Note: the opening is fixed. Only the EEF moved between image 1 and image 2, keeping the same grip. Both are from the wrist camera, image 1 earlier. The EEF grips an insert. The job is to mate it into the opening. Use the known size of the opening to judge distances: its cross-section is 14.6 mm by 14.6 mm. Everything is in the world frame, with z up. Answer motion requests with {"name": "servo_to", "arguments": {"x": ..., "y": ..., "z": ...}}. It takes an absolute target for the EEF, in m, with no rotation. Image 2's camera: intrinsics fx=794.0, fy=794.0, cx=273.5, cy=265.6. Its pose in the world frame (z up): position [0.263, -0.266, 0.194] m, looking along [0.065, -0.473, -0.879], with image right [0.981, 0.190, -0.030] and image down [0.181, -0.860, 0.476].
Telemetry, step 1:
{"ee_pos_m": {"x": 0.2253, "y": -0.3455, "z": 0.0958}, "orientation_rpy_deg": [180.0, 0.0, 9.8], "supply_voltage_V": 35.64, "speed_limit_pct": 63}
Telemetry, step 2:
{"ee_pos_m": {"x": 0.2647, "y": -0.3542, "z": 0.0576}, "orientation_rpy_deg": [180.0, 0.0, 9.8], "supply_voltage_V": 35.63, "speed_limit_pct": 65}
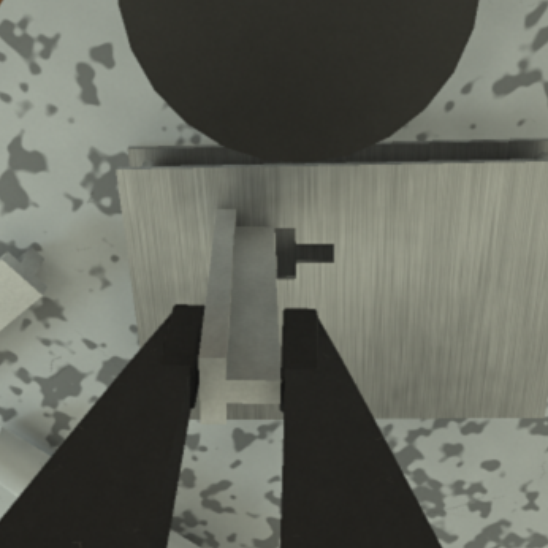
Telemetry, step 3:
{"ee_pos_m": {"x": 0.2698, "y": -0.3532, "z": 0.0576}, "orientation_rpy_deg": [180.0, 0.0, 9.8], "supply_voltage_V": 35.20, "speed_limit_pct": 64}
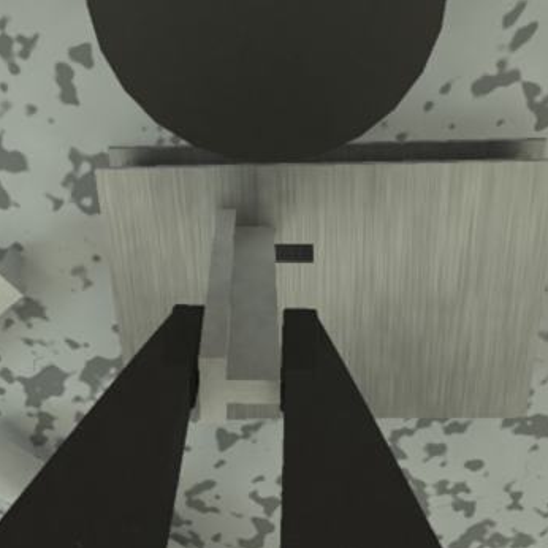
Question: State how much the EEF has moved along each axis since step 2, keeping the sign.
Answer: {"x": 0.0051, "y": 0.0010, "z": 0.0000}

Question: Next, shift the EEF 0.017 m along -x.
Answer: {"name": "servo_to", "arguments": {"x": 0.2528, "y": -0.3532, "z": 0.0576}}

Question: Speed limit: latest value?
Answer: 64%
